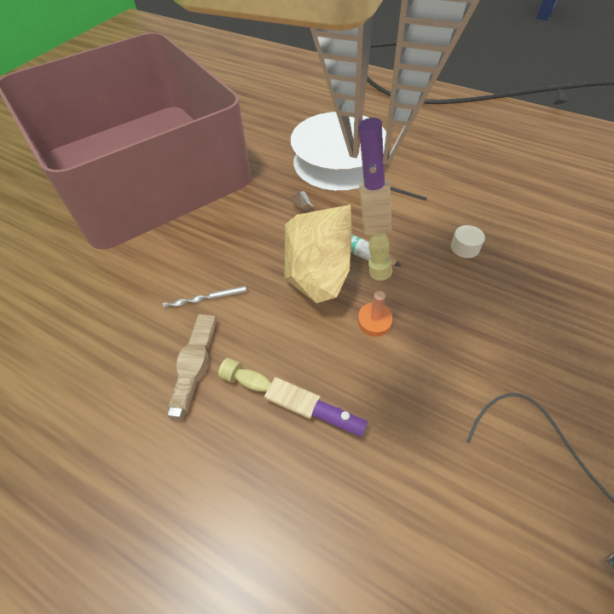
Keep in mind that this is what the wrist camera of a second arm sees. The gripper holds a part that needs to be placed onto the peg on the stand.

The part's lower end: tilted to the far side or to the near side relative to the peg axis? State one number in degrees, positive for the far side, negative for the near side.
-1.1
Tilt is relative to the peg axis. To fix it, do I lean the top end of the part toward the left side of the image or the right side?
Right side
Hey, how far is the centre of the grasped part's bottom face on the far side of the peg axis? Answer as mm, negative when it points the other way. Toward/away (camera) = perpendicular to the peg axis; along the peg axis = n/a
1.1
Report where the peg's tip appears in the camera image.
[379, 295]
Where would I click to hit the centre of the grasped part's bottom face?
[380, 272]
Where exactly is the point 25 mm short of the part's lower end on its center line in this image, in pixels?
[378, 243]
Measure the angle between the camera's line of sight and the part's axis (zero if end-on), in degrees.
42.7
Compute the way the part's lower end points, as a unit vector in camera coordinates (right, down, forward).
[0.18, 0.62, 0.76]
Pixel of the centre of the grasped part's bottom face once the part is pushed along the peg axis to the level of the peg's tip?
[377, 293]
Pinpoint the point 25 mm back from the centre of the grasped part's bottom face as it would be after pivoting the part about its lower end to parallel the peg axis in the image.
[385, 245]
